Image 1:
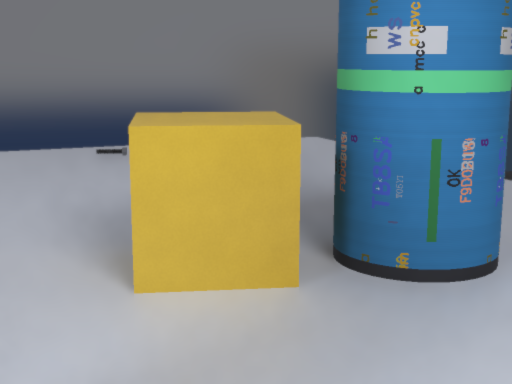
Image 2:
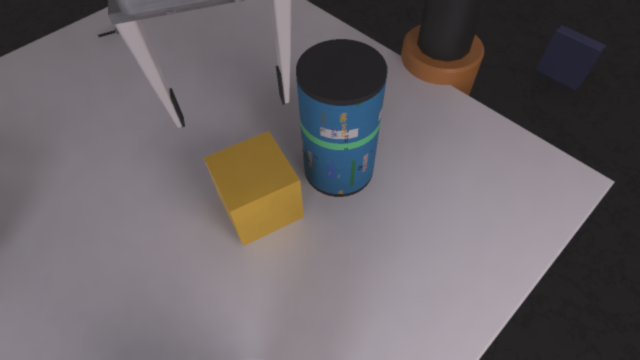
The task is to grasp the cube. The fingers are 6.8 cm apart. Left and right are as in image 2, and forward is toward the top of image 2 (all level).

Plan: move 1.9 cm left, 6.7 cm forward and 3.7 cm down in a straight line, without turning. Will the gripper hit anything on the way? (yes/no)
no
